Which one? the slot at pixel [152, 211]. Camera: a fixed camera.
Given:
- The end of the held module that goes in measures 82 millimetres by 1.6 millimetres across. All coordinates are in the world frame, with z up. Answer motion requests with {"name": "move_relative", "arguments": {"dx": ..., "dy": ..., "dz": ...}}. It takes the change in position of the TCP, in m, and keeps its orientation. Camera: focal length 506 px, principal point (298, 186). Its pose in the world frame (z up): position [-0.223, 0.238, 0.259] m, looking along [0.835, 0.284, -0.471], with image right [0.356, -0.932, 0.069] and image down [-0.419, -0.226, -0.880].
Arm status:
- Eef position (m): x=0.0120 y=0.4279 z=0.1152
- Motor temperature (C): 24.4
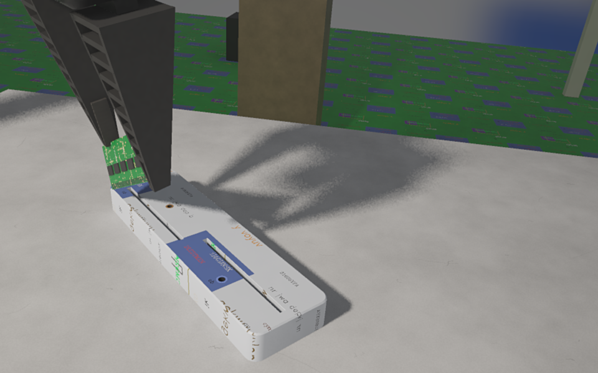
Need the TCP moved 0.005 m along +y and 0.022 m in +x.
{"name": "move_relative", "arguments": {"dx": 0.0220, "dy": 0.0050, "dz": 0.0000}}
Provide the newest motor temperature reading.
24.4 C
